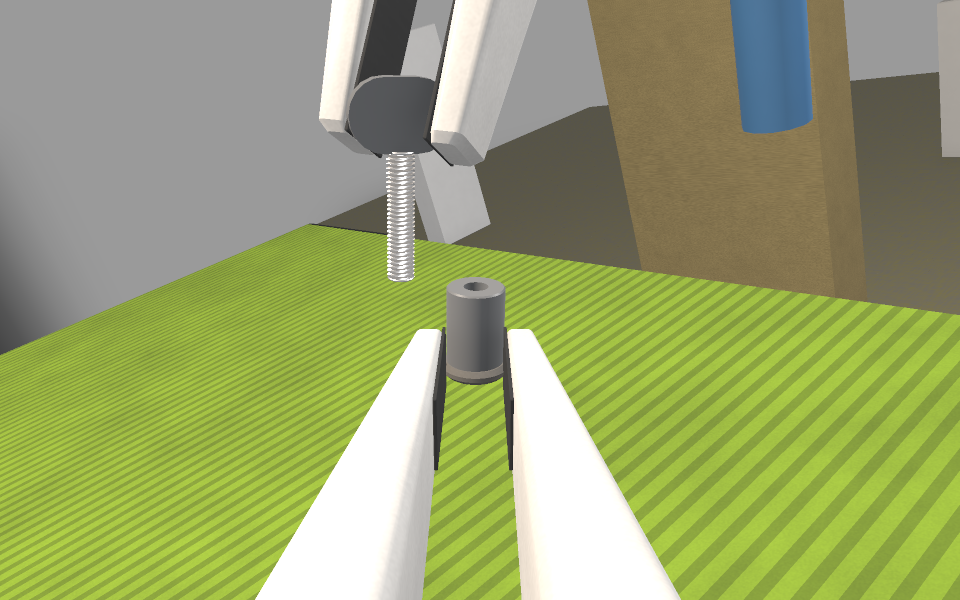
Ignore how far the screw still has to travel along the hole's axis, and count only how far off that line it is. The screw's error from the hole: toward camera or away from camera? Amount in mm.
Toward camera, 22.1 mm.
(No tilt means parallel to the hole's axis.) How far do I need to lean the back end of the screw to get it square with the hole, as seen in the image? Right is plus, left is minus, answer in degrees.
-1.6°
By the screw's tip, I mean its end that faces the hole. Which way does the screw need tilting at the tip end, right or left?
Right
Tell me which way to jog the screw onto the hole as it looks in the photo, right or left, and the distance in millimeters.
Right, 17.6 millimeters
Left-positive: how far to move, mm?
-17.6 mm
